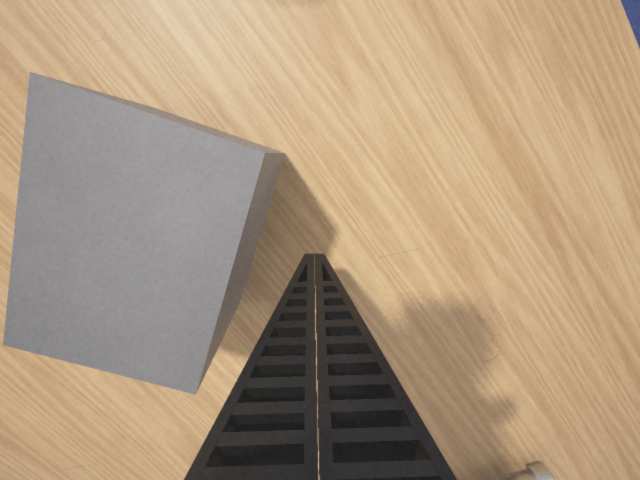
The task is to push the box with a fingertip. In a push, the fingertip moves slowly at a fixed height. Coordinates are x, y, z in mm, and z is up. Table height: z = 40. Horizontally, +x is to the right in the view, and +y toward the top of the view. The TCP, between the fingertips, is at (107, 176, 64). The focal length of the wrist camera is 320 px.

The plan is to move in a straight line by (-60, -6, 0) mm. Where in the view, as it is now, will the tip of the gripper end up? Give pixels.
(147, 288)

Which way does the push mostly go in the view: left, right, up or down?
left

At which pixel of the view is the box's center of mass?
(172, 229)

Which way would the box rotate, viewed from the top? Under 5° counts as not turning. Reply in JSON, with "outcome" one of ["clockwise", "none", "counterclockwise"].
{"outcome": "clockwise"}
